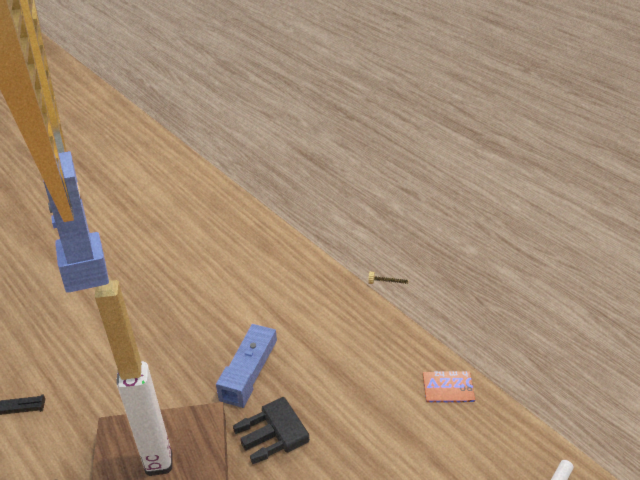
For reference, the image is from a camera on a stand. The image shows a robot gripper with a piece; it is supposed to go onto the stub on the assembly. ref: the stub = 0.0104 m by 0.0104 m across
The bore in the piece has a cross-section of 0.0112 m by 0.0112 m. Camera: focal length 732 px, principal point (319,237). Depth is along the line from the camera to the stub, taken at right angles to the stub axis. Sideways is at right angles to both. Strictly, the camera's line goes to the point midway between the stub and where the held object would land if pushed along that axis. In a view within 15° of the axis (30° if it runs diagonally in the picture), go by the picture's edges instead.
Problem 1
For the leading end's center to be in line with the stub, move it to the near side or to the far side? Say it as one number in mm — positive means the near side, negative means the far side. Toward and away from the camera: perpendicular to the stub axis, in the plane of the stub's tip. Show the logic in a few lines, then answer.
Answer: Leading end at (85,275), stub at (105,285)
Gap along the axis ≈ 11.8 mm
Pushed straight on, it lands at (91,293)
Its miss has a component of 3.7 px to the near side
Scale that way ≈ 1.44 px/mm
Offset = 3.7 / 1.44 = 2.6 mm
Final answer: -2.6
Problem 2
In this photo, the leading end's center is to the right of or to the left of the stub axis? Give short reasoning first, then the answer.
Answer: Leading end at (85,275), stub at (105,285)
Gap along the axis ≈ 11.8 mm
Pushed straight on, it lands at (91,293)
Its miss has a component of 15.8 px left
Scale that way ≈ 2.27 px/mm
Offset = 15.8 / 2.27 = 7.0 mm
Final answer: left
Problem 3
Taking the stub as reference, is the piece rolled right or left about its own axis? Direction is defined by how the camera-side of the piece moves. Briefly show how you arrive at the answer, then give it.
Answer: Across its leading end, its midline runs from (64,279) to (107,270)
Matched to the stub, that would run from (64,276) to (107,273)
So it's rolled about 12° right
Final answer: right
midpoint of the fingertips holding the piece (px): (68,202)
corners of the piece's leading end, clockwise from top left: (62,266), (104,257), (109,284), (65,293)
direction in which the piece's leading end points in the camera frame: [-0.02, 0.76, 0.65]
